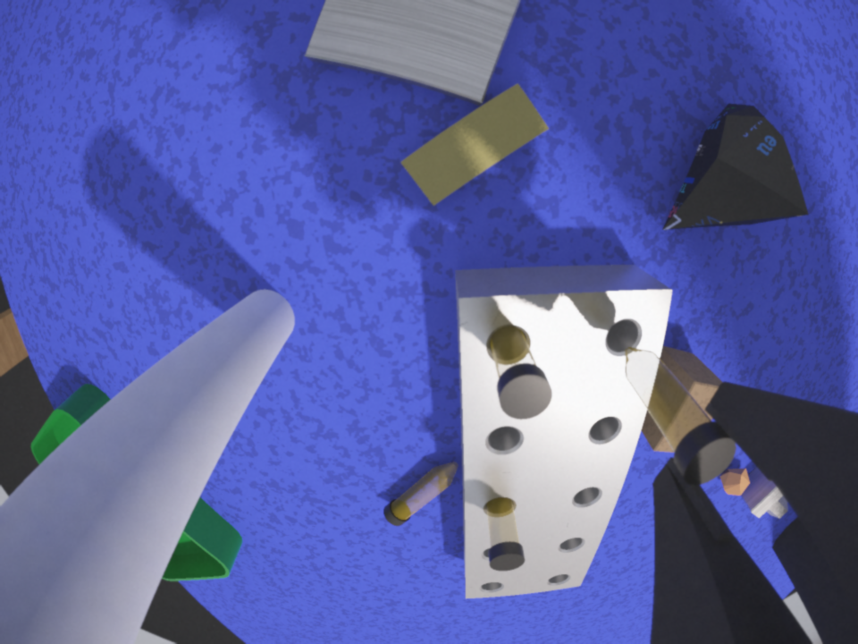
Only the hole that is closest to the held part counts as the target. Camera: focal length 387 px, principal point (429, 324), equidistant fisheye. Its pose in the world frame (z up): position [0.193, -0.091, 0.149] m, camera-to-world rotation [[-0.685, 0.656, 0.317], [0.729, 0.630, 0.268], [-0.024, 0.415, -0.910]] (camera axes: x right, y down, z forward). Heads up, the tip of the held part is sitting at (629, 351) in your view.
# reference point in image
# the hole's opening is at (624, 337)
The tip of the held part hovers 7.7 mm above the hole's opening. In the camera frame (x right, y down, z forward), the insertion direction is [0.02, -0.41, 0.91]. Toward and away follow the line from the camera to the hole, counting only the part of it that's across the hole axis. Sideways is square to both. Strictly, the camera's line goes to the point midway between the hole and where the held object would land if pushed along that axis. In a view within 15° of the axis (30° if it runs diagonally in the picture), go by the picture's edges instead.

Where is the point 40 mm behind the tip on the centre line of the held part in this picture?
(696, 440)

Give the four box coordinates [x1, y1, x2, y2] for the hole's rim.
[607, 321, 639, 353]

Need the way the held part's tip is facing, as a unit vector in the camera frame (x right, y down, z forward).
[0.05, -0.41, 0.91]

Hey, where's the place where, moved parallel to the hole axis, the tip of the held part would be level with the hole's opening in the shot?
(618, 339)

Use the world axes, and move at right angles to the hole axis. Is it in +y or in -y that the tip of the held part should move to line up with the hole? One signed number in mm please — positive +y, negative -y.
1.0

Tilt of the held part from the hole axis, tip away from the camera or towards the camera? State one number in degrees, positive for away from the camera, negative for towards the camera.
1

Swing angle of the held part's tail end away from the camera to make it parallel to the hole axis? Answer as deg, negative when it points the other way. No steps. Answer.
1

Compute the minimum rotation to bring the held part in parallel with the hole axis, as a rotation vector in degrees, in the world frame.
[-1, -1, 0]

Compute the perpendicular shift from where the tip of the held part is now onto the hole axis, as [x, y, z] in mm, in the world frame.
[-1.5, 1.0, 0.0]
